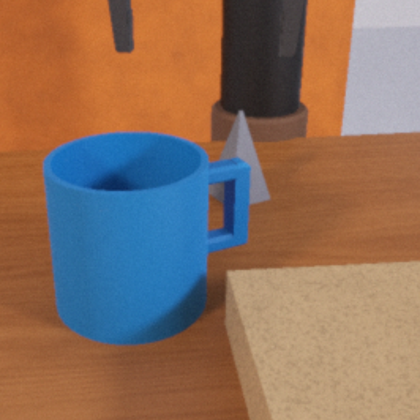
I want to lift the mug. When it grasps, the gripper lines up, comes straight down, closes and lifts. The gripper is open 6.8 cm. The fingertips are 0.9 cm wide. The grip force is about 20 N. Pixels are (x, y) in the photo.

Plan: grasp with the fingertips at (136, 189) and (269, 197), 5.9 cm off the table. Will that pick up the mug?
Yes
